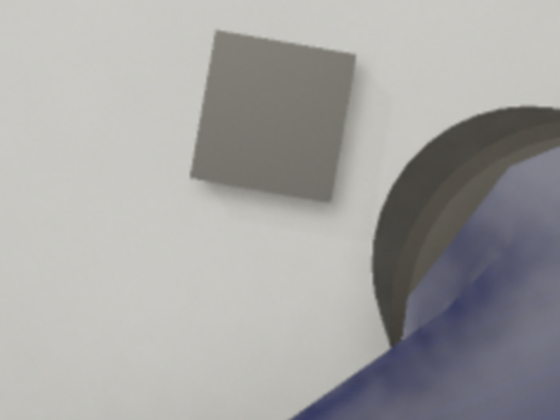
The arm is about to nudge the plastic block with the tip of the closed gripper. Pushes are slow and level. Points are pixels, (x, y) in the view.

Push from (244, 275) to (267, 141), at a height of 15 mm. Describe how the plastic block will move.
It slides along with almost no turn.
